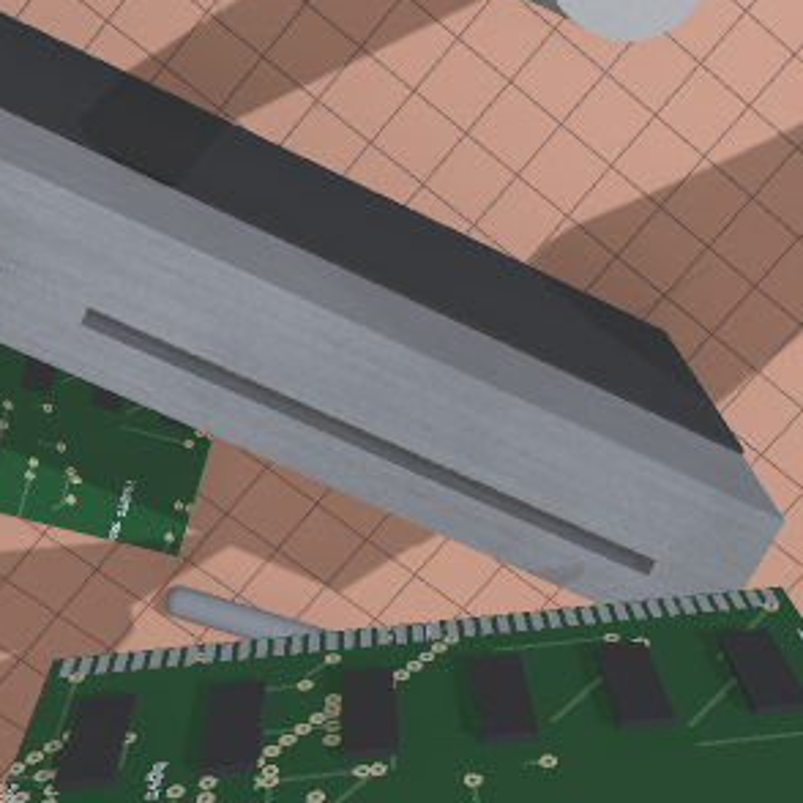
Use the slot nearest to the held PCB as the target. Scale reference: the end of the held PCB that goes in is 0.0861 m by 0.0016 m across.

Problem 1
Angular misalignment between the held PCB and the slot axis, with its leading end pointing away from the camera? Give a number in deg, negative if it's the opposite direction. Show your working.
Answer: If it were straight, the held PCB would be seen about 33° from end-on
It's seen about 32° from end-on
Its back end leans 33 - 32 = 1° toward the camera, so its leading end points away from the camera
Answer: +1
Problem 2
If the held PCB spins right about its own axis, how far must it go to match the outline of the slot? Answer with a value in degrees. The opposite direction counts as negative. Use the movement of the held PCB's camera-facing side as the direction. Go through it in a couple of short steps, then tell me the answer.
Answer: Across its leading end, its midline runs from (72, 662) to (764, 593)
Matched to the slot, that would run from (101, 492) to (721, 750)
So it's rolled about 30° left
Answer: +30
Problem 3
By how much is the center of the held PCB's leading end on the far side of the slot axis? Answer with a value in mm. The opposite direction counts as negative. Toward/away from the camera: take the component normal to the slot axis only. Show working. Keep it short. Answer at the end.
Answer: Leading end at (425, 627), slot at (379, 447)
Gap along the axis ≈ 28.0 mm
Pushed straight in, it lands at (417, 511)
Its miss has a component of 66.9 px away from the camera
Scale that way ≈ 6.63 px/mm
Offset = 66.9 / 6.63 = 10.1 mm
Answer: +10.1
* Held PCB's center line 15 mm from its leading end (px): (435, 705)
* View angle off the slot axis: 25°
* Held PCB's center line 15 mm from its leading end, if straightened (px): (431, 708)
